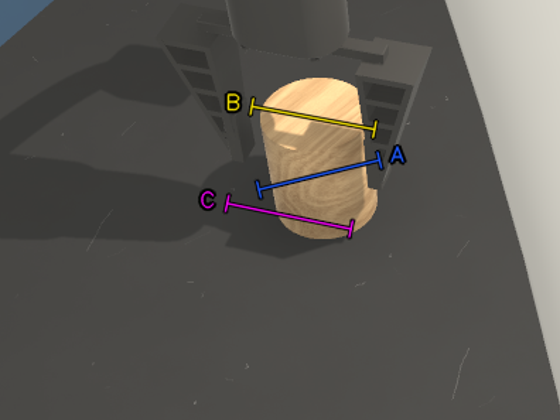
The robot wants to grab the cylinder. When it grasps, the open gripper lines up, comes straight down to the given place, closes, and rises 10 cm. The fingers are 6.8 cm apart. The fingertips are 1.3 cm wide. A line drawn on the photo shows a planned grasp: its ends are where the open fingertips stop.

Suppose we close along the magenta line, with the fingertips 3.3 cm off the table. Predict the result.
The fingers miss it, and close on air.
